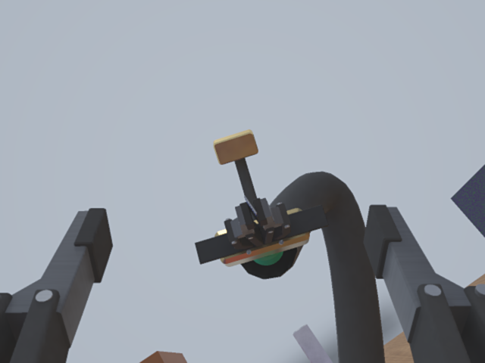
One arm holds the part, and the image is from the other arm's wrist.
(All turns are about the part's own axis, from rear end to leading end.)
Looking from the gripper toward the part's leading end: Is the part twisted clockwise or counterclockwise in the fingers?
clockwise
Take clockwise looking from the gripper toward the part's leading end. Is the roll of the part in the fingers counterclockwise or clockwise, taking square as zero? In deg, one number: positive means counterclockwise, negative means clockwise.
-17
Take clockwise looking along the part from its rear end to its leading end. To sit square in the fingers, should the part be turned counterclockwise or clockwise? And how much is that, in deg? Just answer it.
counterclockwise, 17 degrees
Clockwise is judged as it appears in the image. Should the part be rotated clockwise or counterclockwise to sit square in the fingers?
clockwise
